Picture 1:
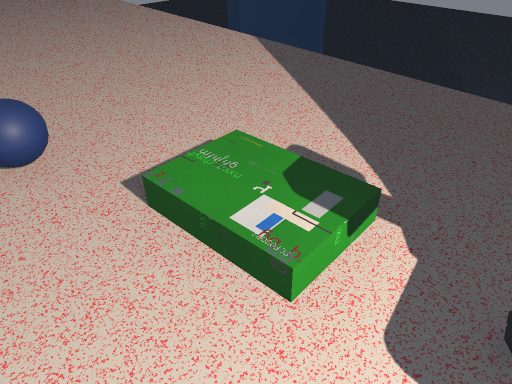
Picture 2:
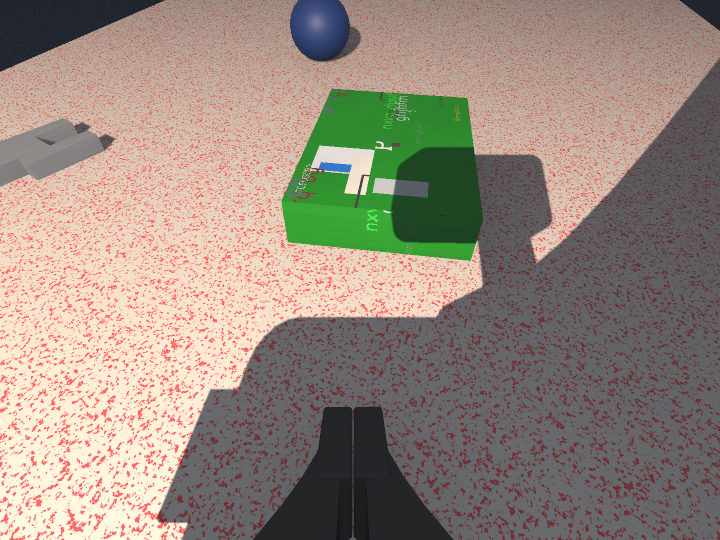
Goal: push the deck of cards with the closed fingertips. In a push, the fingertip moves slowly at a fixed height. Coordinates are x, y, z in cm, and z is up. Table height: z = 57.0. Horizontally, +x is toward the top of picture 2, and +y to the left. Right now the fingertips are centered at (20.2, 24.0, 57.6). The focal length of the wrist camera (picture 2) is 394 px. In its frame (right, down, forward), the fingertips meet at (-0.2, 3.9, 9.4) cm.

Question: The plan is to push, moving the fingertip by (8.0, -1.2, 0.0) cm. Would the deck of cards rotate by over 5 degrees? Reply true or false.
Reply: false
